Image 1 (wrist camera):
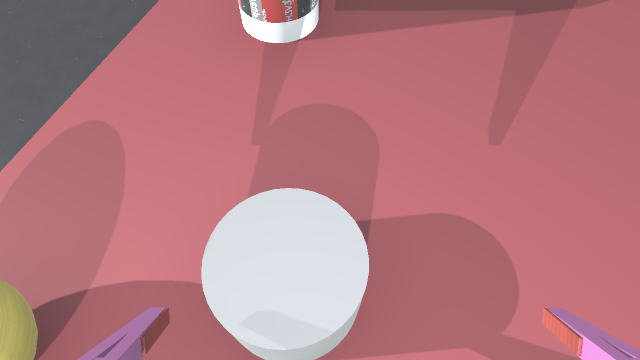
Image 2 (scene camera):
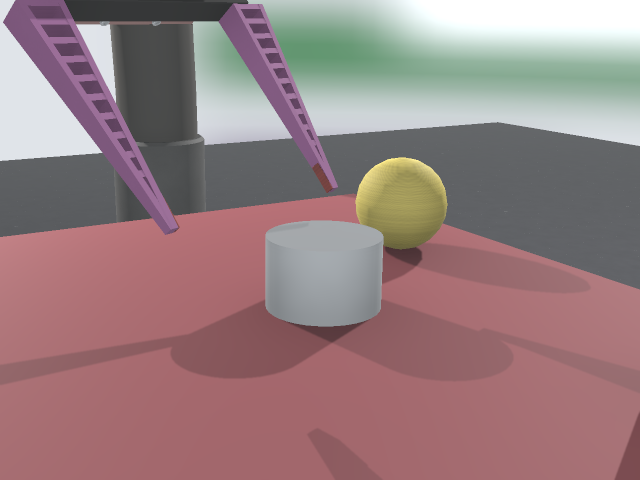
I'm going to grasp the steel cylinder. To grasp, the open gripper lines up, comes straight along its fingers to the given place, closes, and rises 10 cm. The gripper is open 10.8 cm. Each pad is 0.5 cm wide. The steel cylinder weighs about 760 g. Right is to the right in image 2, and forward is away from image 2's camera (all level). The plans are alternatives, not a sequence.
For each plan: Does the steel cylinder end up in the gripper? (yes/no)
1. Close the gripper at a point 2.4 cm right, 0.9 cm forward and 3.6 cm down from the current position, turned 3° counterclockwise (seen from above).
yes
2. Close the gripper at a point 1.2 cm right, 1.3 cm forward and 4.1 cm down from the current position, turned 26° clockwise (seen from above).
no
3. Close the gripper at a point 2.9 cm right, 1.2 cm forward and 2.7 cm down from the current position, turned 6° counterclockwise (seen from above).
yes
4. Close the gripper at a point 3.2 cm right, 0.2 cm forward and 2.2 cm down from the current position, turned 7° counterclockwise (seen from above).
yes
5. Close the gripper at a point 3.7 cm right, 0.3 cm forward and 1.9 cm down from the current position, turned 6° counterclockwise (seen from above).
yes
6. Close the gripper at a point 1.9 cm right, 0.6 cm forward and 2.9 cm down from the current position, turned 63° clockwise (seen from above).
yes
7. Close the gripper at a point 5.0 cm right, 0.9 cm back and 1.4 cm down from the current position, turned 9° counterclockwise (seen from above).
no
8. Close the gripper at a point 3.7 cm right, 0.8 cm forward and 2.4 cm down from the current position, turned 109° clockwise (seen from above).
yes
